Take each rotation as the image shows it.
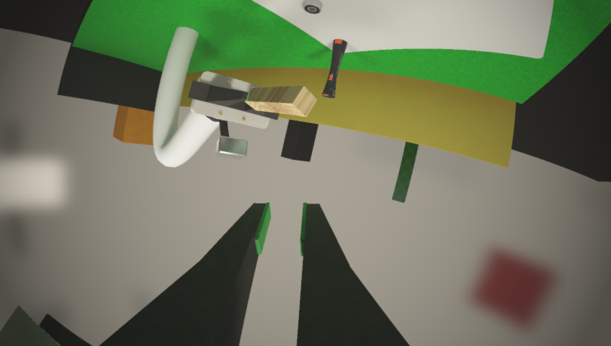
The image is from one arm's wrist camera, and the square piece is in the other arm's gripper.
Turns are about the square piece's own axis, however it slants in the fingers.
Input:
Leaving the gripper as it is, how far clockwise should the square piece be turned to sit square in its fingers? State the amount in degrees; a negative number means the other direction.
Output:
-20
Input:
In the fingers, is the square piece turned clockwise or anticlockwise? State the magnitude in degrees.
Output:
Clockwise, 20 degrees
